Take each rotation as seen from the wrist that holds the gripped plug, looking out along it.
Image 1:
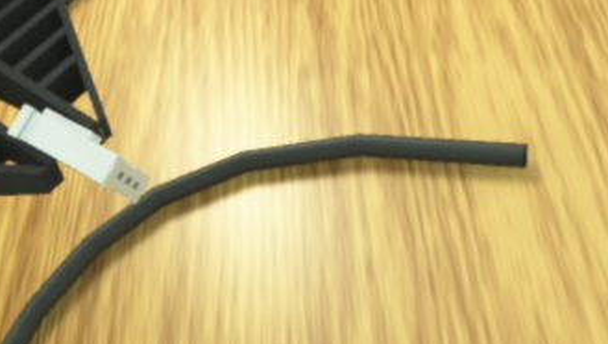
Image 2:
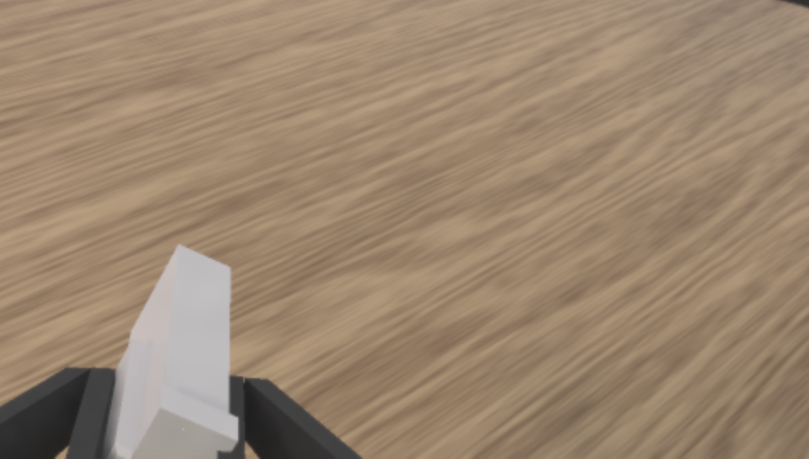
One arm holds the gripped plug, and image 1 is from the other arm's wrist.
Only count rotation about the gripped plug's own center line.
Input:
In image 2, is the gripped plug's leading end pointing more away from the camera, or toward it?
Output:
away
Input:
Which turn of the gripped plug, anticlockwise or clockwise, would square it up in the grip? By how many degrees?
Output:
24° anticlockwise
